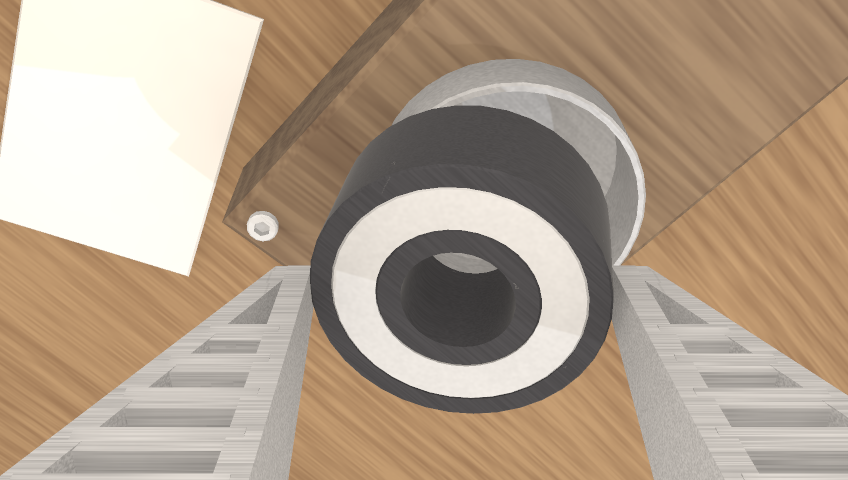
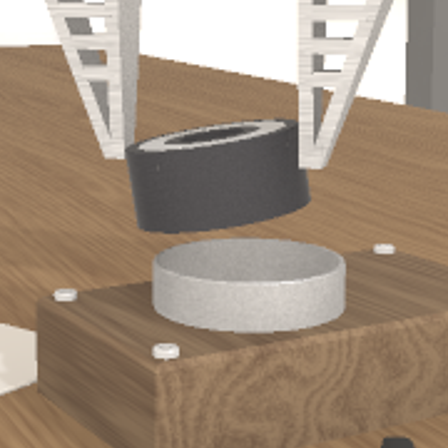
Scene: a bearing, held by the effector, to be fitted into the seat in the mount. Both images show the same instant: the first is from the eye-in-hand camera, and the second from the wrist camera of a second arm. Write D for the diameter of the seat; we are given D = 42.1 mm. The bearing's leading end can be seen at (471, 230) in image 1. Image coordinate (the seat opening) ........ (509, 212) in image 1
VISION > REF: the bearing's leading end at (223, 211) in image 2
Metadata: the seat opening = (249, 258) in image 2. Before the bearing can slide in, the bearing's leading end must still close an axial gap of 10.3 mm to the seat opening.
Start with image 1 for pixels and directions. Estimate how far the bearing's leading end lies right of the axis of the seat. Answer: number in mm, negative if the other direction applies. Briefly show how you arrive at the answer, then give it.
Leading end at (471, 230), seat at (509, 212)
Gap along the axis ≈ 10.3 mm
Pushed straight in, it lands at (468, 199)
Its miss has a component of 38.9 px left
Scale that way ≈ 6.12 px/mm
Offset = 38.9 / 6.12 = 6.4 mm
Answer: -6.4

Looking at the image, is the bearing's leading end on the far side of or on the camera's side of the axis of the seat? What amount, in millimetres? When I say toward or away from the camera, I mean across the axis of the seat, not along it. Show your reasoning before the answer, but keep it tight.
Image 1: leading end at (471, 230), seat at (509, 212)
Image 2: leading end at (223, 211), seat at (249, 258)
Let g be the gap along the axis, d the offset away from image 1's camera, and s the offset to the right in image 1
s ≈ -6.4 mm
In image 1 it looks 1.8 mm out along the axis: 0.49 g + 0.87 d + 0.04 s = 1.8
In image 2 it looks 11.0 mm out along the axis: 0.97 g - 0.24 d - 0.02 s = 11.0
Solving: g = 10.4 mm, d = -3.5 mm
Answer: Camera's side, 3.5 mm

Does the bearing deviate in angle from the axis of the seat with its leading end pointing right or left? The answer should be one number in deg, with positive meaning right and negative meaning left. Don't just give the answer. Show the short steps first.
Leading end at (471, 230)
10 mm back along its center line: (464, 267)
If it were straight, that would be at (475, 265)
The difference has a component of 11.0 px left
At about 6.97 px/mm, that's 11.0 / 6.97 = 1.6 mm
Its tail end leans asin(1.6 / 10) = 9° that way, so its leading end points right
Answer: +9
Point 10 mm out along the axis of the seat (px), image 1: (515, 243)
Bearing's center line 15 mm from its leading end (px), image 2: (214, 149)
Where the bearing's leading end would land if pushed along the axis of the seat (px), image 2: (223, 254)
